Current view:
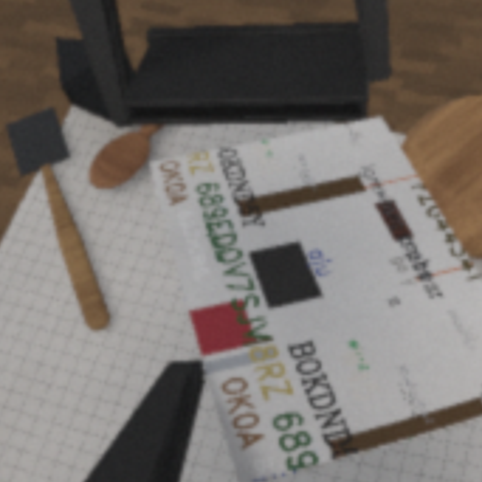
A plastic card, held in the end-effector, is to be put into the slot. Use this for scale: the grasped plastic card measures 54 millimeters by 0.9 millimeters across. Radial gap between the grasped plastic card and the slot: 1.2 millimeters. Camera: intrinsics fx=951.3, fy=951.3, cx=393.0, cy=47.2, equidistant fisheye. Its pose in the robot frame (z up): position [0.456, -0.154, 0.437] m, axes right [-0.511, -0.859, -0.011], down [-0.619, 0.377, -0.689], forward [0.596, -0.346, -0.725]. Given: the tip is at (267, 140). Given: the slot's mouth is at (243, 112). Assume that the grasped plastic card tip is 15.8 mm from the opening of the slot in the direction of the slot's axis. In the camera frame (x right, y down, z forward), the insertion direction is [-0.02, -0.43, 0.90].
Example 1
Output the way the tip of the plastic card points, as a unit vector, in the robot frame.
[0.96, -0.16, -0.24]
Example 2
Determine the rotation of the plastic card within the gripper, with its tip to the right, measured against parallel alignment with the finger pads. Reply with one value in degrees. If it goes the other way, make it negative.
-18.6
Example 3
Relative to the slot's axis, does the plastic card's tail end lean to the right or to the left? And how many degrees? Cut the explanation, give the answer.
Right, 20.2 degrees
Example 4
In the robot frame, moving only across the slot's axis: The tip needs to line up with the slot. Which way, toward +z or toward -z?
-z
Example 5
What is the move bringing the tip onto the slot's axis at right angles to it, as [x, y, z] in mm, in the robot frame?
[3.3, 7.0, -1.5]
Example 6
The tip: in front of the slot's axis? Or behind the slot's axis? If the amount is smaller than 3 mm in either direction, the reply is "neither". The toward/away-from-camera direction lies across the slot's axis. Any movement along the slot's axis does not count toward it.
In front
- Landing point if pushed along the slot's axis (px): (274, 106)
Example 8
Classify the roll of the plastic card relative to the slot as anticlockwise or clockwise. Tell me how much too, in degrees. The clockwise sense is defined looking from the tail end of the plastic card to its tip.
Clockwise, 0.9 degrees
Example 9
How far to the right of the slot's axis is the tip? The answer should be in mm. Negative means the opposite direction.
7.0
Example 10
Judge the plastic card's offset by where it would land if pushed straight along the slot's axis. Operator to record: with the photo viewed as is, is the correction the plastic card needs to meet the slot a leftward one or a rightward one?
Leftward
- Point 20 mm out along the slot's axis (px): (232, 156)
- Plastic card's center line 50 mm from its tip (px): (334, 292)
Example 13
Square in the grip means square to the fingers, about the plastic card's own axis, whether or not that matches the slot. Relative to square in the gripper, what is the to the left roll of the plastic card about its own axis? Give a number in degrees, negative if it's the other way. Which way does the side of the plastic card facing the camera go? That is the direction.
-0.8
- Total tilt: 20.2 degrees
